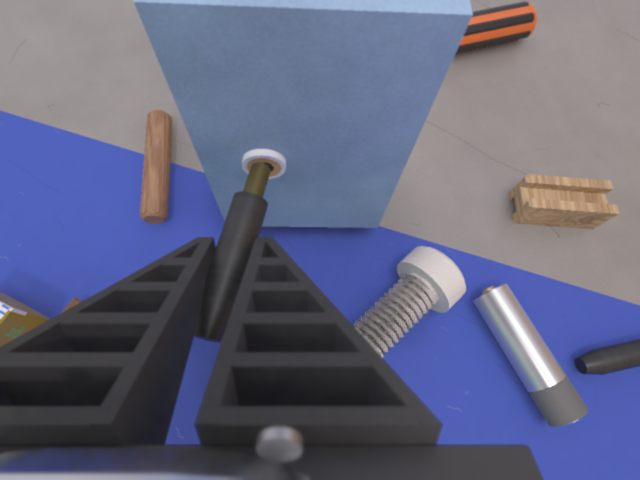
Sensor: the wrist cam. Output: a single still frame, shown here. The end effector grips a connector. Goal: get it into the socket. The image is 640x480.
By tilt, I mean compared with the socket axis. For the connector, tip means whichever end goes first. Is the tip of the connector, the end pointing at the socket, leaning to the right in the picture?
Yes
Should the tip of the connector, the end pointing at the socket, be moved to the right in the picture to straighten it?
No
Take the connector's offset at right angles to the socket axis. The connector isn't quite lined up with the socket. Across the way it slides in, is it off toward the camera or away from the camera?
toward
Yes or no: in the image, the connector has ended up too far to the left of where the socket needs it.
Yes
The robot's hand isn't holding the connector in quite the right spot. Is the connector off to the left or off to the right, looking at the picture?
It's off to the left.
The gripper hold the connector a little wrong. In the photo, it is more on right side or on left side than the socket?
Left side
